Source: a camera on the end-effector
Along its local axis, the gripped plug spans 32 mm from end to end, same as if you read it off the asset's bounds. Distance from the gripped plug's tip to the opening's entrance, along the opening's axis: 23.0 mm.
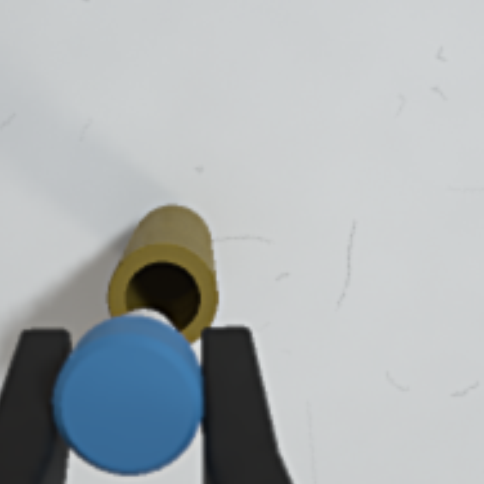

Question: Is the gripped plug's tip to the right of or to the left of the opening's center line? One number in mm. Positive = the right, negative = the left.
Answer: -1.9

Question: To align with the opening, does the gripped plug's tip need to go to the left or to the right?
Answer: right

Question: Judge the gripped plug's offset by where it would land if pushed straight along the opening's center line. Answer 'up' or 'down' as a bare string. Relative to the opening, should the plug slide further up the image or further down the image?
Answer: up

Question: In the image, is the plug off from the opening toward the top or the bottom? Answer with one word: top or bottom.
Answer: bottom

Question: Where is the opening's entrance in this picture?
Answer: [162, 298]

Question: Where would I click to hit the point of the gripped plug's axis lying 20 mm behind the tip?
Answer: [133, 380]

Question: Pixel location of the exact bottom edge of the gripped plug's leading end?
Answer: [144, 374]

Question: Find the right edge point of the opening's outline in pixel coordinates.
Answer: [200, 298]

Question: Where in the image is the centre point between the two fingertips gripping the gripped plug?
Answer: [137, 363]

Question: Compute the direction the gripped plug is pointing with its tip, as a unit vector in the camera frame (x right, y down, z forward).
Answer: [0.00, -0.24, 0.97]

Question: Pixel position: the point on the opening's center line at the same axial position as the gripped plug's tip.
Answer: [157, 330]

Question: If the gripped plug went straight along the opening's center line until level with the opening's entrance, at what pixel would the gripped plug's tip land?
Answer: [151, 308]

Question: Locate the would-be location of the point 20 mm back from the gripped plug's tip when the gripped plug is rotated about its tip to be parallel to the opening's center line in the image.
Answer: [134, 381]

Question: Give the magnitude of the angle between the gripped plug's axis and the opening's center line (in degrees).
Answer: 1
